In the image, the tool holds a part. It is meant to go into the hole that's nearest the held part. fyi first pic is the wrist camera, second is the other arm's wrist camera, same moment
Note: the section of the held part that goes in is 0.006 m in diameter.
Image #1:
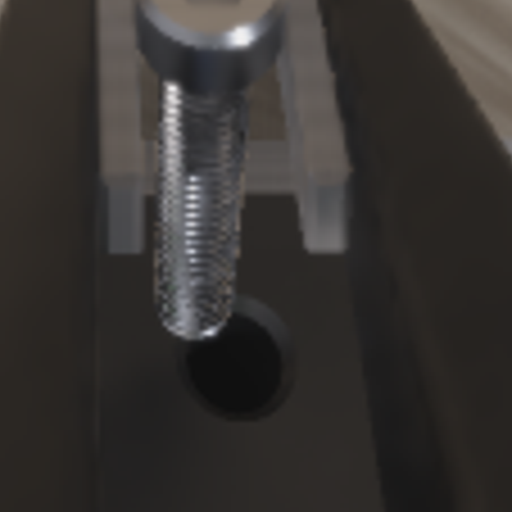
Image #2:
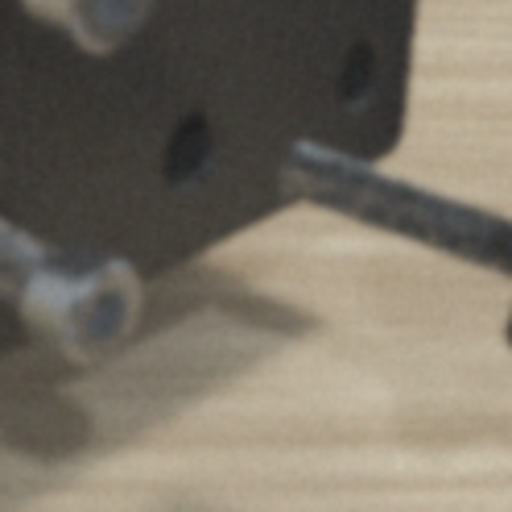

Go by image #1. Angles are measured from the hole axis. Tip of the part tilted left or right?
Right
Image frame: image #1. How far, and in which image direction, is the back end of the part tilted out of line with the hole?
6° to the left
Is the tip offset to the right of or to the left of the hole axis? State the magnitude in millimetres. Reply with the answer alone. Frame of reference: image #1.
left, 4.3 mm
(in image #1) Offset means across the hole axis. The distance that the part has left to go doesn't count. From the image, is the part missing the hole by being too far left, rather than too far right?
Yes
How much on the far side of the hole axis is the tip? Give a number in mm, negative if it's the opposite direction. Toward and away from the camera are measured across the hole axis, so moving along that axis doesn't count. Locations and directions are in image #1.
-1.7
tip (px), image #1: (192, 300)
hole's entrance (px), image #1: (236, 356)
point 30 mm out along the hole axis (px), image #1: (300, 158)
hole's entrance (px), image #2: (194, 150)
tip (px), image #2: (292, 167)
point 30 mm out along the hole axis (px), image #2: (431, 254)
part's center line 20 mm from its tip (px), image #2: (462, 230)
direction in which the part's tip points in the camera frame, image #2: [-0.87, -0.29, 0.40]
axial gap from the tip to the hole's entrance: 9.3 mm
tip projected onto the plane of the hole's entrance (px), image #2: (224, 138)
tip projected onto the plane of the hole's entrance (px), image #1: (177, 355)
